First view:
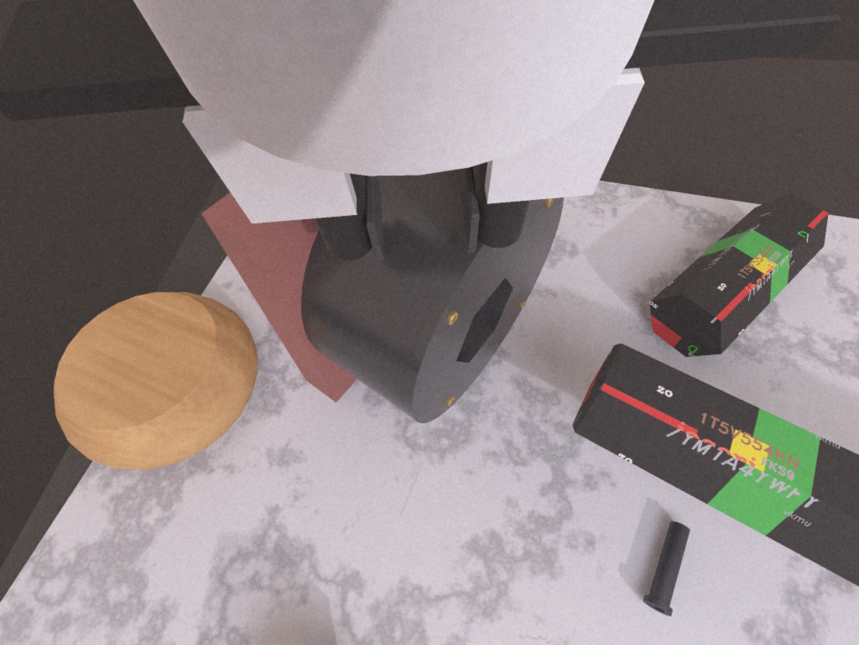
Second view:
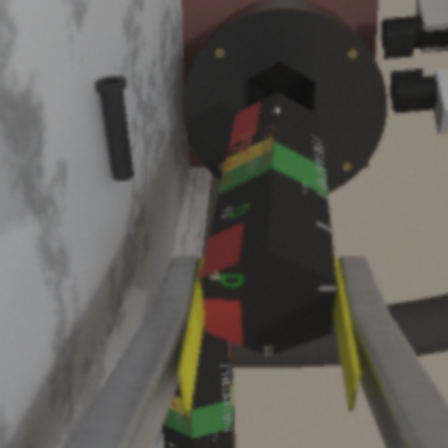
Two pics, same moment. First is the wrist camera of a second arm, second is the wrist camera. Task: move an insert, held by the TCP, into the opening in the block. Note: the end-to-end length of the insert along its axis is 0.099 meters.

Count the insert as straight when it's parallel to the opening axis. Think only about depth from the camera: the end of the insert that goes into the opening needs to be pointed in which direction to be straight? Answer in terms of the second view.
Away from the camera

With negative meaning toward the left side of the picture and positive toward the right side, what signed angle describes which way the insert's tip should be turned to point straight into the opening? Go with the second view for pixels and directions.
-2°

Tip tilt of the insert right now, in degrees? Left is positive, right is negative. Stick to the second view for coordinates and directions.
-2°

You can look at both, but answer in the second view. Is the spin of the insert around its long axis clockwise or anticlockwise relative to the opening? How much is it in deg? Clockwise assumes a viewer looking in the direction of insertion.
0°
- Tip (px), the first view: (595, 386)
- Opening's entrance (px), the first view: (486, 322)
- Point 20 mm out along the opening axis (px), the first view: (531, 349)
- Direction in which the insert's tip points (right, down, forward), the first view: [-0.85, -0.44, 0.27]
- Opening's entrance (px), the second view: (279, 101)
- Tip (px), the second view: (277, 136)
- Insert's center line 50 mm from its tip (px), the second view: (273, 203)
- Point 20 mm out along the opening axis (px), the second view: (279, 114)
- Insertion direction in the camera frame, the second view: [0.01, -0.33, 0.94]
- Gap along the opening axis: 45.5 mm
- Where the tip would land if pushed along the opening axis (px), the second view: (277, 102)
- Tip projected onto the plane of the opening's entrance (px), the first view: (486, 323)

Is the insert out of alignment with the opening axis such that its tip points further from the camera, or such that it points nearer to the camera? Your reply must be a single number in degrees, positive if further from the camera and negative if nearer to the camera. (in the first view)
-4

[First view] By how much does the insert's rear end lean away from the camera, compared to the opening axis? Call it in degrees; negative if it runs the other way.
4
